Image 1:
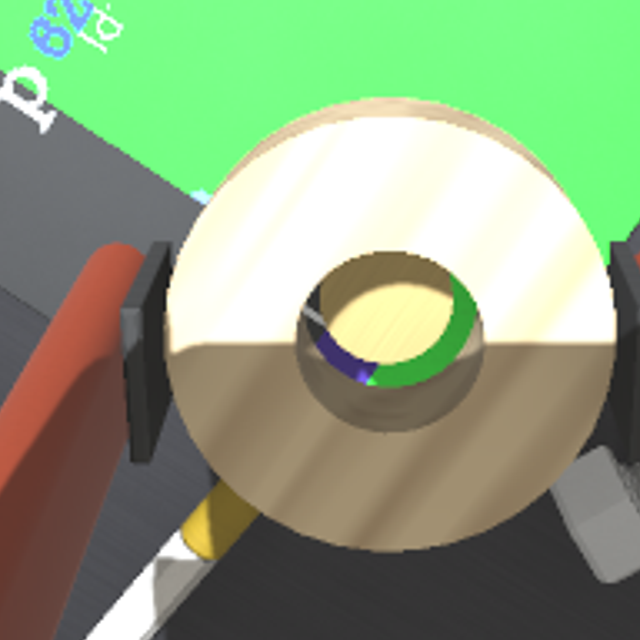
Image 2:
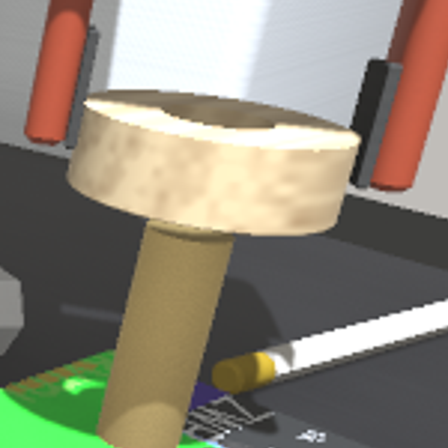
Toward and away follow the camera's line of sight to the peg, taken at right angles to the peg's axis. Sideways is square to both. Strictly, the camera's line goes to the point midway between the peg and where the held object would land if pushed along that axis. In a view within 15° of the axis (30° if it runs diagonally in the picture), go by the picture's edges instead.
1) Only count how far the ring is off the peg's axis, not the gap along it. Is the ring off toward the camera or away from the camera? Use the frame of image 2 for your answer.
toward the camera
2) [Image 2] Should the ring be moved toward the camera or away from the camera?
away from the camera
